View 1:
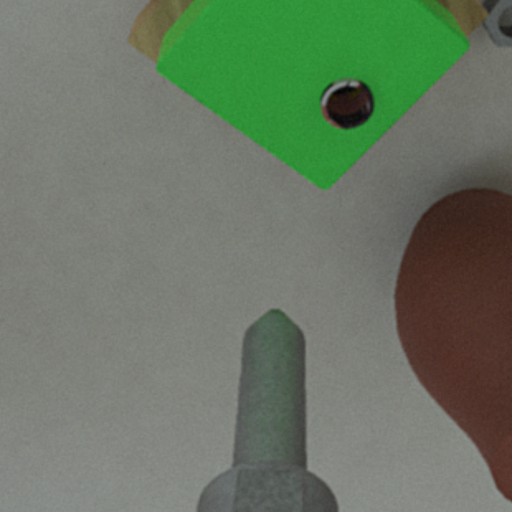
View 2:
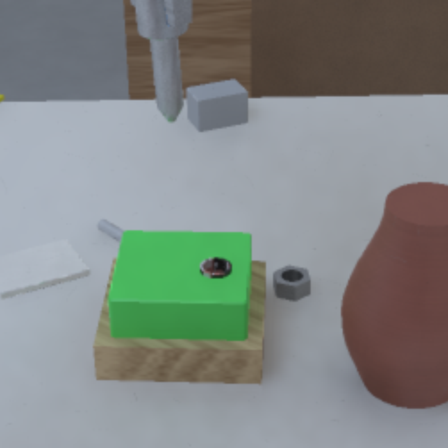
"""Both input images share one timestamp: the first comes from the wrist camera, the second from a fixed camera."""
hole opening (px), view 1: x=347, y=105
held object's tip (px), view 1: x=275, y=316
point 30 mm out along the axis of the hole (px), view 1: x=360, y=157
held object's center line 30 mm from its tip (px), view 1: x=270, y=439
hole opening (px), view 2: x=215, y=265
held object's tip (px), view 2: x=171, y=120
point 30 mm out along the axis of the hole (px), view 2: x=215, y=214
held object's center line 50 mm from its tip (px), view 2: x=161, y=14
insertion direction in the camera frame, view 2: [0.02, 0.79, 0.61]
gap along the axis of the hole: 88 mm
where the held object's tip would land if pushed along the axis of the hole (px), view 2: x=177, y=283
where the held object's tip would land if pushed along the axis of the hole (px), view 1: x=267, y=109

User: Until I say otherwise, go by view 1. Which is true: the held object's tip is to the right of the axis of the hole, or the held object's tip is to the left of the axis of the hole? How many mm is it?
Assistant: left, 24 mm

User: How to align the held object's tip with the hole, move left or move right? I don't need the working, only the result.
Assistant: right

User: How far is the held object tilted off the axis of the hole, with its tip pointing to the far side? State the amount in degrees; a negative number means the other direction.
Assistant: +1

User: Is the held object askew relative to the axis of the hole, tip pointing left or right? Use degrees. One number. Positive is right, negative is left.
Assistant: +3

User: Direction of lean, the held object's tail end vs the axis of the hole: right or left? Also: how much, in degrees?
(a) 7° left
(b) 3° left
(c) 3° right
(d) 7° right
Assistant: b

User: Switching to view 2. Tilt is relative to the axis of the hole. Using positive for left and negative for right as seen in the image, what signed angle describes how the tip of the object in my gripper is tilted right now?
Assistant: -3°

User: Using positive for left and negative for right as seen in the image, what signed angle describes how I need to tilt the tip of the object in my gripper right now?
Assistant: 3°
